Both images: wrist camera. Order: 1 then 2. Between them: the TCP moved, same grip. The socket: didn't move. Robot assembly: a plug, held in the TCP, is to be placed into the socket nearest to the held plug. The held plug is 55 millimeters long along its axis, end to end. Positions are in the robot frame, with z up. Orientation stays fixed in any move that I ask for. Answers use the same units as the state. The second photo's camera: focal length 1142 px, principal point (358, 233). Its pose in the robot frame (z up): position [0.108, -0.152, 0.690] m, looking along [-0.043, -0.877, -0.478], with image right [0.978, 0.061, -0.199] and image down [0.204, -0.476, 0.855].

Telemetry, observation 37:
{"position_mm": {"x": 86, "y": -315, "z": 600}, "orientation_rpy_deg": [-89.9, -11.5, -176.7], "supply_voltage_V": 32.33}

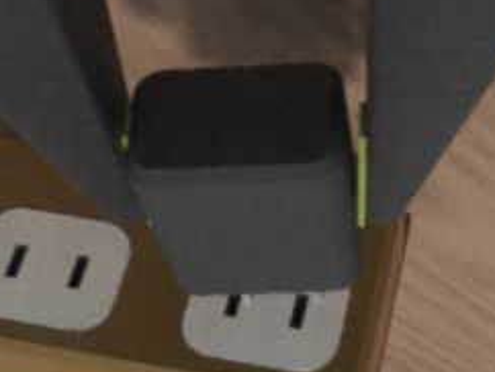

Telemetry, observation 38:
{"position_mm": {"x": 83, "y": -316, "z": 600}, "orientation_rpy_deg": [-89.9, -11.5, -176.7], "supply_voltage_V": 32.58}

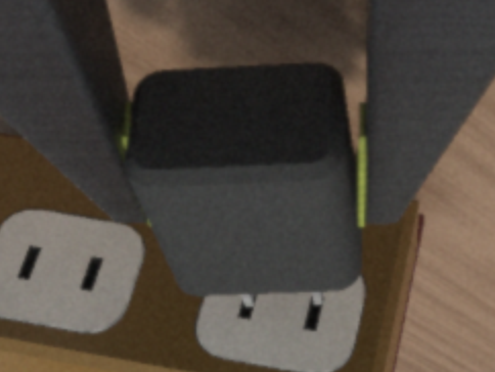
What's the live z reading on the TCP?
600 mm
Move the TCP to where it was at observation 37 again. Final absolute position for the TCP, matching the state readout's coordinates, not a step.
{"x": 86, "y": -315, "z": 600}
